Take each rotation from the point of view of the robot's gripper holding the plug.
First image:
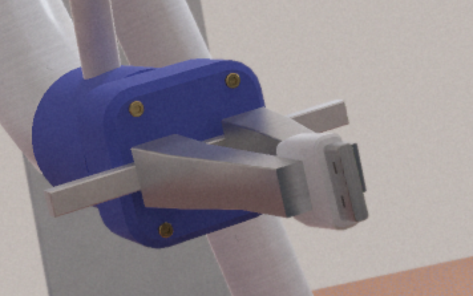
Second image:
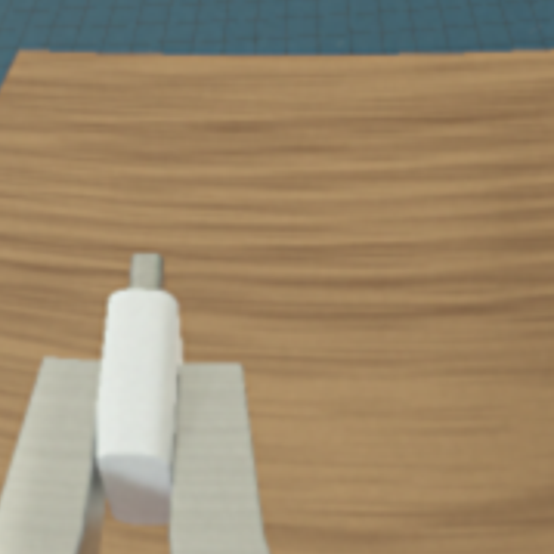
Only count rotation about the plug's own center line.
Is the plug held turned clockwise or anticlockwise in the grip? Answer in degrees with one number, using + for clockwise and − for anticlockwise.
0
